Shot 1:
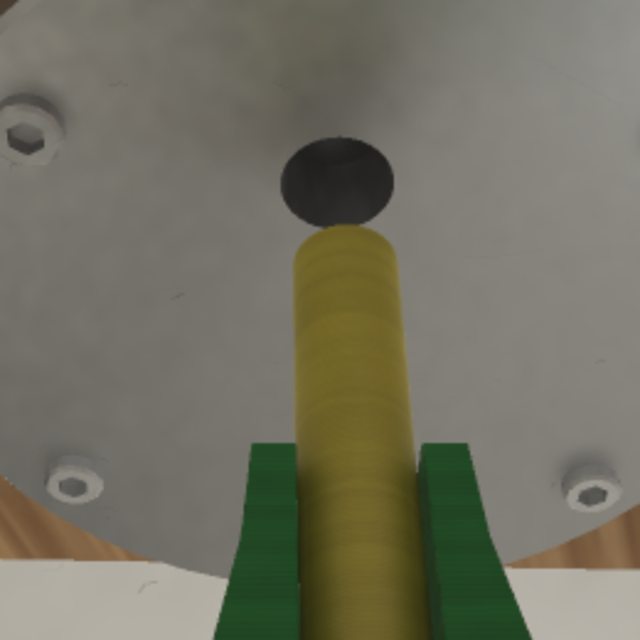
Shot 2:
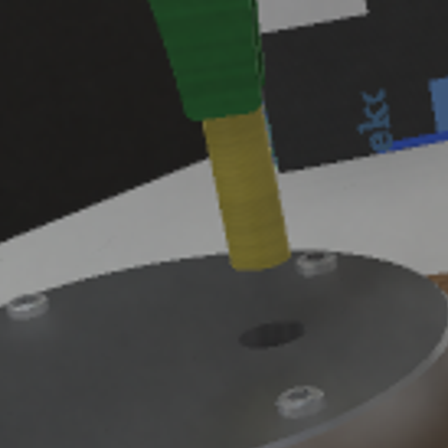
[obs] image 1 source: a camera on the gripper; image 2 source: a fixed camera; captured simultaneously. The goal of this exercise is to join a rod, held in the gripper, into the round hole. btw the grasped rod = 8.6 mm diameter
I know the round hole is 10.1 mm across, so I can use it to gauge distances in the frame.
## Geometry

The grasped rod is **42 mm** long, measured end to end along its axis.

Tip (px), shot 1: [345, 266]
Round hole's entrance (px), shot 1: [337, 184]
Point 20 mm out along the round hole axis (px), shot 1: [343, 341]
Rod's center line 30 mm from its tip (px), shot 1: [360, 557]
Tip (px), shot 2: [261, 259]
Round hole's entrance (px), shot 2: [272, 334]
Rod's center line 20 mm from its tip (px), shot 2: [234, 125]
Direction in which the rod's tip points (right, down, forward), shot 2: [0.13, 0.91, 0.40]
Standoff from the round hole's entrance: 11.7 mm
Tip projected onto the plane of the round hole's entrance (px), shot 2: [276, 334]
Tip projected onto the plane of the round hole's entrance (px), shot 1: [341, 179]

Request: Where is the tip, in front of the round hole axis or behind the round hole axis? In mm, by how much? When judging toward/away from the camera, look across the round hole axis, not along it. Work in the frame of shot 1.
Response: In front, 0.5 mm

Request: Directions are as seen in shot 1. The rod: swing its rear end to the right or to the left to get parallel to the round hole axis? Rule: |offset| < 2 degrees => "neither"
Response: neither

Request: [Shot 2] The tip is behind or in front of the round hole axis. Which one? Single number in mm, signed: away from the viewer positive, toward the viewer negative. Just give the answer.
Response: -0.4

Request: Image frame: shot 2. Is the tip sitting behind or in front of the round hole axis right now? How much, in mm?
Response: In front, 0.4 mm
